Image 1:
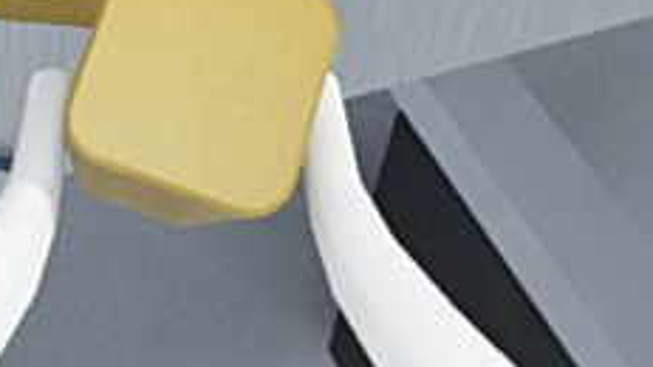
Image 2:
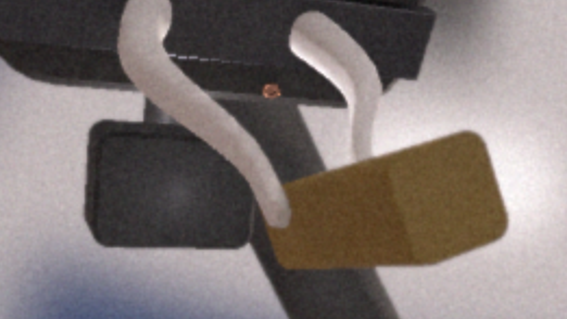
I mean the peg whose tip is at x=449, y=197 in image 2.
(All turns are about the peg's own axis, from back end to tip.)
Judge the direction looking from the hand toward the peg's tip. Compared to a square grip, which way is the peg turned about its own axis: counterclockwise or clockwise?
clockwise
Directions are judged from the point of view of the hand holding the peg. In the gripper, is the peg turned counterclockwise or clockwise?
clockwise
